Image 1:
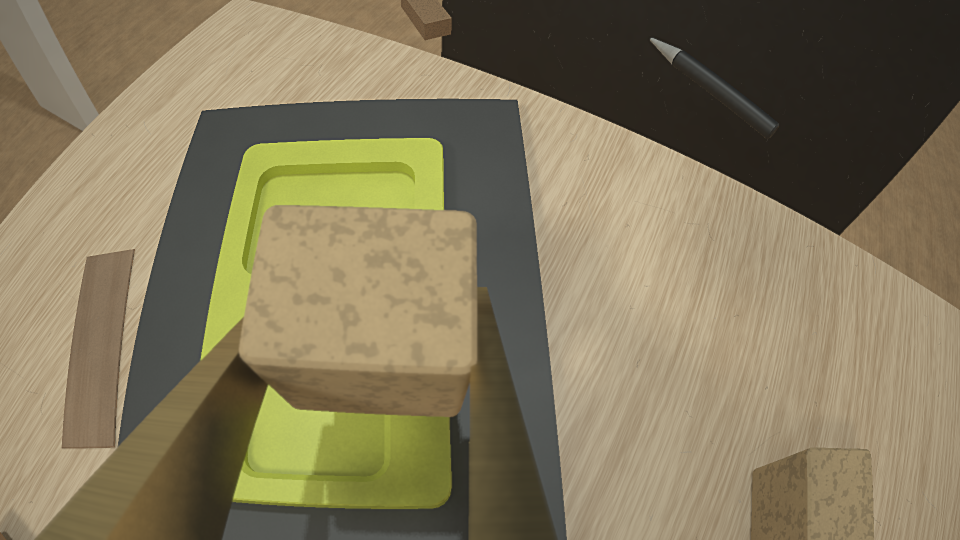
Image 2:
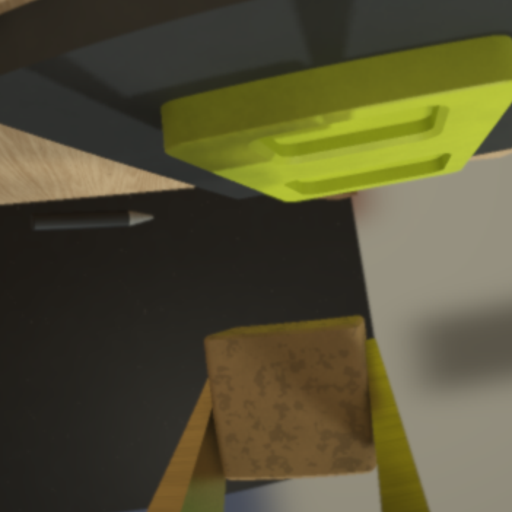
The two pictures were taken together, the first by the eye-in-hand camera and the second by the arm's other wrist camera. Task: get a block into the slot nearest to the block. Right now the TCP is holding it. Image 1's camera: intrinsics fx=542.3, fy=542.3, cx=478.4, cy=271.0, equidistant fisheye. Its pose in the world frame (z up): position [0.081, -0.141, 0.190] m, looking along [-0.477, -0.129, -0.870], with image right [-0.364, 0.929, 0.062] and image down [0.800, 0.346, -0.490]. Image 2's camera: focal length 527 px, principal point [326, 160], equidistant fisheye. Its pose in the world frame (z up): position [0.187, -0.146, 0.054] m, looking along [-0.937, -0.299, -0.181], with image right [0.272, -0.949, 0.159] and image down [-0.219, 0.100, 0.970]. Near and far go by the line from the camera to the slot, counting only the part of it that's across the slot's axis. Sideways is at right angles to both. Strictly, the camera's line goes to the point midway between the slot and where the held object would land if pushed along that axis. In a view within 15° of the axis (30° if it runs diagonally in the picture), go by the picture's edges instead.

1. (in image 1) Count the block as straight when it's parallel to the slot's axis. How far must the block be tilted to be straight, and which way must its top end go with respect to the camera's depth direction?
3.9 degrees, top end away from the camera
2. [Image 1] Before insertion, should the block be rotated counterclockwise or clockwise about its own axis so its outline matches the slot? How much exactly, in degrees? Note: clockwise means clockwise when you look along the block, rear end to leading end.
2.3 deg counterclockwise
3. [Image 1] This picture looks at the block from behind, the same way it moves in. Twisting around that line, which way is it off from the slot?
Clockwise.
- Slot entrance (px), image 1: [312, 416]
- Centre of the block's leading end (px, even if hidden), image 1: [377, 350]
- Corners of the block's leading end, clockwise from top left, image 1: [305, 291], [457, 297], [456, 413], [292, 405]
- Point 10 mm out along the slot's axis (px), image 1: [304, 408]
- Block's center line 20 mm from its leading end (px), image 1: [369, 320]
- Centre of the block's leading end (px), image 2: [288, 326]
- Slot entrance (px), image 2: [353, 139]
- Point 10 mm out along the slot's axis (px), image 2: [359, 176]
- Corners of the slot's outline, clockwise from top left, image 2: [250, 141], [443, 105], [434, 137], [284, 165]
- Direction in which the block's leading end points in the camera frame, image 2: [-0.12, -0.97, 0.23]
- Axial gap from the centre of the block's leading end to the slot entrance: 46 mm
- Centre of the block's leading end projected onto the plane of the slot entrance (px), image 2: [263, 159]
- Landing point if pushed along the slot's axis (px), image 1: [393, 403]
